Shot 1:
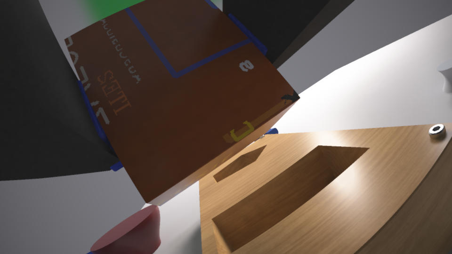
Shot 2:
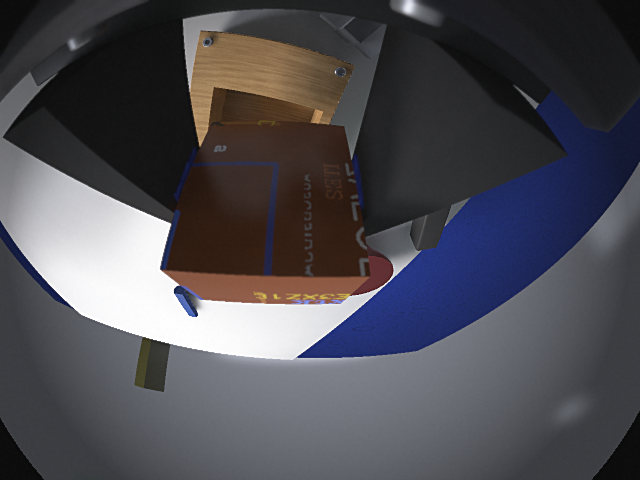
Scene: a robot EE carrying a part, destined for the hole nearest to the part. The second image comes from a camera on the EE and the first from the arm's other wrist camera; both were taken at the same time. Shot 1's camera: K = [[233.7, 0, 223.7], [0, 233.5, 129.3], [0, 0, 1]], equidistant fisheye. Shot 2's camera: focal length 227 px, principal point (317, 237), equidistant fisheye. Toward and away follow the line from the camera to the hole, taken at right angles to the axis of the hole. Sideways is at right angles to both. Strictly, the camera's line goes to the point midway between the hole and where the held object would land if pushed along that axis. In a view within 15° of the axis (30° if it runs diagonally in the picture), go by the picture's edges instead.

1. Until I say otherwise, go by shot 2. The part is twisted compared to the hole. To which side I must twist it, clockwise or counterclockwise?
Clockwise
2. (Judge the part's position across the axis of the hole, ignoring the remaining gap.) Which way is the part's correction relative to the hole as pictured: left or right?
Left
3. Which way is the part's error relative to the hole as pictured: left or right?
Right
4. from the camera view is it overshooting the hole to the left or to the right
to the right
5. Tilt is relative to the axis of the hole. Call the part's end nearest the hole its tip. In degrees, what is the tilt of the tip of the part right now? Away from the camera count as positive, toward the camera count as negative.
-13°
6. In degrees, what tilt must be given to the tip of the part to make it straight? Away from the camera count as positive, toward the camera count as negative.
+13°
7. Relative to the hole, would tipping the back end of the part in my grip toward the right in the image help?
No
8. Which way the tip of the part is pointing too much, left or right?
It points too much to the left.
